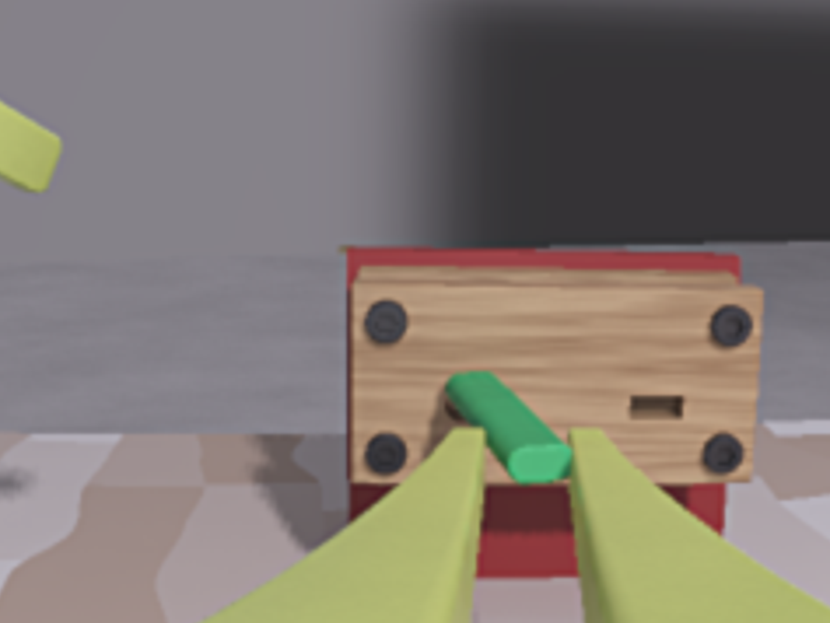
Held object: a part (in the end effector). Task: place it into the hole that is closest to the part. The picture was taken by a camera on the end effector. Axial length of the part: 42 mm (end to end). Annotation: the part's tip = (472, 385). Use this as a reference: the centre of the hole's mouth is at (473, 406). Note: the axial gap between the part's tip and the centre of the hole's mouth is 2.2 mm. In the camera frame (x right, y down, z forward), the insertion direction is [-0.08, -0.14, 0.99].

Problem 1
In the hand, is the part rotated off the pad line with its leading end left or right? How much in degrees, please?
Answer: left, 14 degrees
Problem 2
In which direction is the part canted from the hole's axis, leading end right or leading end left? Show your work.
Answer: Leading end at (472, 385)
30 mm back along its center line: (518, 438)
If it were straight, that would be at (479, 437)
The difference has a component of 39.4 px right
At about 7.67 px/mm, that's 39.4 / 7.67 = 5.1 mm
Its rear end leans asin(5.1 / 30) = 10° that way, so its leading end points left
Answer: left
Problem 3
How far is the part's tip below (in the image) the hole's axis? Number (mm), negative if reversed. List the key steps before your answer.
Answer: Leading end at (472, 385), hole at (473, 406)
Gap along the axis ≈ 2.2 mm
Pushed straight in, it lands at (471, 382)
Its miss has a component of 24.0 px up in the image
Scale that way ≈ 6.16 px/mm
Offset = 24.0 / 6.16 = 3.9 mm
Answer: -3.9
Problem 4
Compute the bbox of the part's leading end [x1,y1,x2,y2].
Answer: [447, 373, 496, 398]
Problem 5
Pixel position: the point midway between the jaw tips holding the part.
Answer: (526, 452)
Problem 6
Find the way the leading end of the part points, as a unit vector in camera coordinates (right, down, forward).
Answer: [-0.25, -0.14, 0.96]
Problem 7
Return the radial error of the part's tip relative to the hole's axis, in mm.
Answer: 3.9 mm
